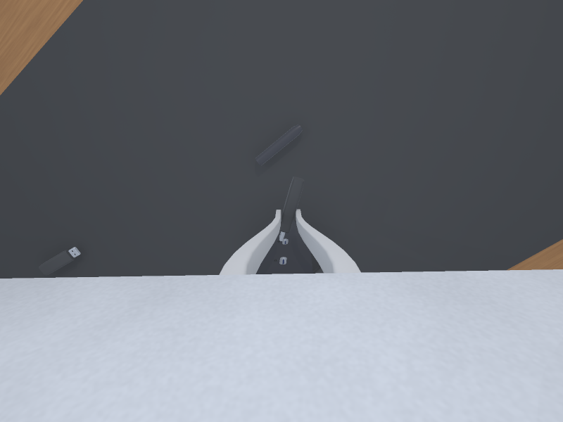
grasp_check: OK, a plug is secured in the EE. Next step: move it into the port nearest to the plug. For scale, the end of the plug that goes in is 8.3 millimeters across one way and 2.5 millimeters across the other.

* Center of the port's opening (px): [285, 241]
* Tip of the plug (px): [281, 238]
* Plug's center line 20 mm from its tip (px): [289, 210]
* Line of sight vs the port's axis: 68°
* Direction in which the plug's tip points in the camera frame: [-0.26, 0.92, 0.28]
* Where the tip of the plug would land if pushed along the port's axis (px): [281, 243]

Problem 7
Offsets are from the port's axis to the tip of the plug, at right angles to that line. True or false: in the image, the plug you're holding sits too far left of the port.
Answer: True

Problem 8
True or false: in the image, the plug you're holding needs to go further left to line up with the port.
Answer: False

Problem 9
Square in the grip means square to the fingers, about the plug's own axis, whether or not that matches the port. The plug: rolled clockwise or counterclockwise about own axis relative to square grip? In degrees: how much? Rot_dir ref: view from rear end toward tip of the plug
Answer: Unclear from this view: probably between 6° clockwise and 32° counterclockwise. I'd look again from closer, or from another side.

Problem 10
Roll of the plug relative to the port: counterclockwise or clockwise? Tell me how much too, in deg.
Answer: Can't tell exactly from this view: probably between 30° clockwise and 7° counterclockwise. A closer look or another angle would help.

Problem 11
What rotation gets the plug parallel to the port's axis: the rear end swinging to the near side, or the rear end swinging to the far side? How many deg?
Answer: Far side, 1°

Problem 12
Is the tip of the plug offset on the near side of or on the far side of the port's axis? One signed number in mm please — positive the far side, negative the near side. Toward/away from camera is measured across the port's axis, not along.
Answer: -2.3

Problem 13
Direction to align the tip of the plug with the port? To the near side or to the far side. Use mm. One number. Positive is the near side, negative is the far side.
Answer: -2.3
